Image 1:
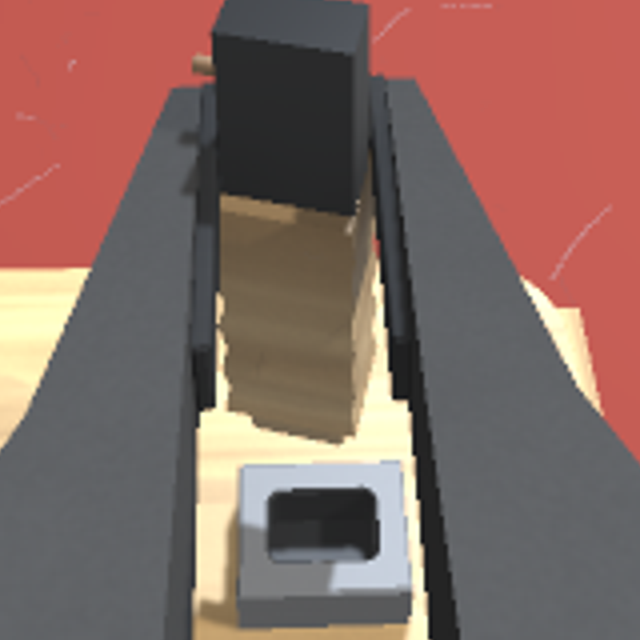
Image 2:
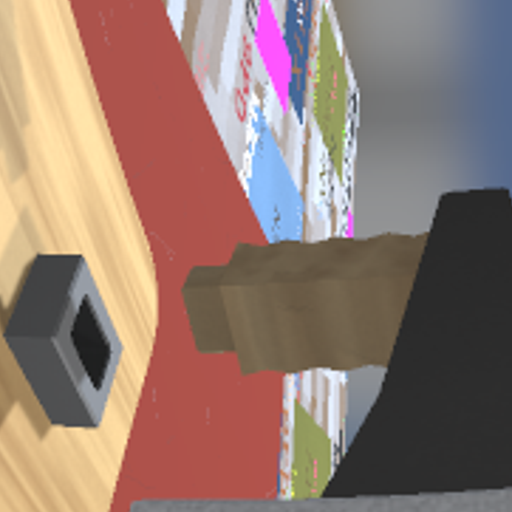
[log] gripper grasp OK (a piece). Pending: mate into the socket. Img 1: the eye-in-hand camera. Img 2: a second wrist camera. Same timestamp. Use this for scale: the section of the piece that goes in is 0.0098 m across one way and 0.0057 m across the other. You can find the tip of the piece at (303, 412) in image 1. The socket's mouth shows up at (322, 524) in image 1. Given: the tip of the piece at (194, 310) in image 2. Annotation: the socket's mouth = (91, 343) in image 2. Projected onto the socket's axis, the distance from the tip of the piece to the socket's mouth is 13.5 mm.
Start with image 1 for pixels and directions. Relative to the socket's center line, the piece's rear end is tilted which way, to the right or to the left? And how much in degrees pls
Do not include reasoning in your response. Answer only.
Left, 2 degrees

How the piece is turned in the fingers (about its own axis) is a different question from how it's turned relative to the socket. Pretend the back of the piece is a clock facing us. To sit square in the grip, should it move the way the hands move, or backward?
It should move backward, 16°.

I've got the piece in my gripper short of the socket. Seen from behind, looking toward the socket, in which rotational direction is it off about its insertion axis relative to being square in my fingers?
Clockwise

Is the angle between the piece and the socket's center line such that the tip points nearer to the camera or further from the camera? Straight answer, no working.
Nearer

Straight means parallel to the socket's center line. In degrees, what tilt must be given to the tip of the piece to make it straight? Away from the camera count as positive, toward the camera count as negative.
+2°

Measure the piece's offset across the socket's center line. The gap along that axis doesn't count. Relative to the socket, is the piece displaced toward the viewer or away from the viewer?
Away from the viewer

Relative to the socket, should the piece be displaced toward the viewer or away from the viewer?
Toward the viewer

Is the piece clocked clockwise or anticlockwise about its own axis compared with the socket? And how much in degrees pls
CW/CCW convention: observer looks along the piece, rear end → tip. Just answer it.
Clockwise, 16 degrees

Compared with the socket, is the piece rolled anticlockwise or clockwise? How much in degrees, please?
Clockwise, 16 degrees
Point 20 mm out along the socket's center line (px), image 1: (327, 414)
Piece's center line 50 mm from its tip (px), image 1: (292, 48)
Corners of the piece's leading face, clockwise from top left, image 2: (191, 267), (207, 329), (197, 353), (180, 289)
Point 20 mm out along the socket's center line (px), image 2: (243, 348)
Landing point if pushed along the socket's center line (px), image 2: (95, 307)
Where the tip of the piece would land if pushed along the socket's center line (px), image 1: (301, 485)

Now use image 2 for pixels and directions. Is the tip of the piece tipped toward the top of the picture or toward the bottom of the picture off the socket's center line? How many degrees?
Down, 3 degrees

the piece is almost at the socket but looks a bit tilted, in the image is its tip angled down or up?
its tip is angled down.
